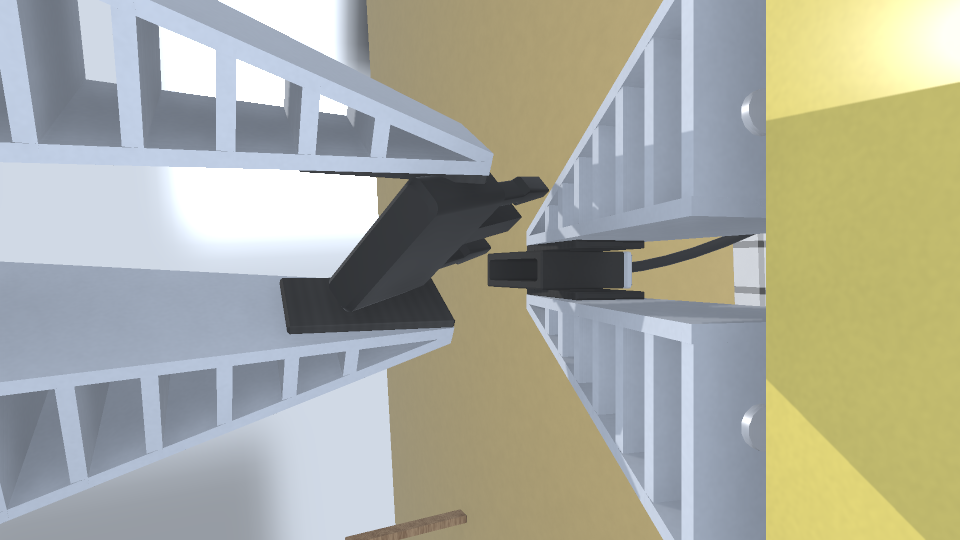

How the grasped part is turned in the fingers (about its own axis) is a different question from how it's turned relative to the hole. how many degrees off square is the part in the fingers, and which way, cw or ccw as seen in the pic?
28° cw

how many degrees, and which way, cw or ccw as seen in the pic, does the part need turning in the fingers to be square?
28° ccw

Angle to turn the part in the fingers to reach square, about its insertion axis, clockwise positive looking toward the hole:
-28°

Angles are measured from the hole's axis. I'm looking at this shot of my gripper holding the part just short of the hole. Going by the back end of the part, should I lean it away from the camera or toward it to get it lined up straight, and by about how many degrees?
Away from the camera, 33°

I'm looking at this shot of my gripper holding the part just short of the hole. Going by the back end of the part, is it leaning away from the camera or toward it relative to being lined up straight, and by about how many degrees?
Toward the camera, 33°

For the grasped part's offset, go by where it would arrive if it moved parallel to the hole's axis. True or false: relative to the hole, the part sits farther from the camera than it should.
False

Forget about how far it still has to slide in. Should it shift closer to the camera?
No

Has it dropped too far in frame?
No

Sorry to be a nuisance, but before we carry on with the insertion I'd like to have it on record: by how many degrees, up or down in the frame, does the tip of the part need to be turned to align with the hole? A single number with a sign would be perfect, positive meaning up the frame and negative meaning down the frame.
-10°

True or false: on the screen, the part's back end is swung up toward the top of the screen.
False

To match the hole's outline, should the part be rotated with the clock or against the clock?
with

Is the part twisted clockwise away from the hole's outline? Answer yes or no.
No

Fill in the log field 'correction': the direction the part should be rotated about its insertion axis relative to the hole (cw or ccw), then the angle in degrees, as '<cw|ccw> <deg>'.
cw 33
